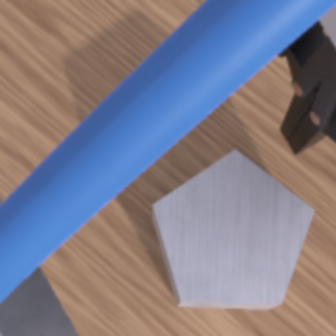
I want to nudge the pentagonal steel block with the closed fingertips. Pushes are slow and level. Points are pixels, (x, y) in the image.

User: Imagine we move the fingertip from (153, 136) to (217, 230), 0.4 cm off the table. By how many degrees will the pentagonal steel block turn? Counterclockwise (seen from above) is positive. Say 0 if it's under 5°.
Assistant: 0
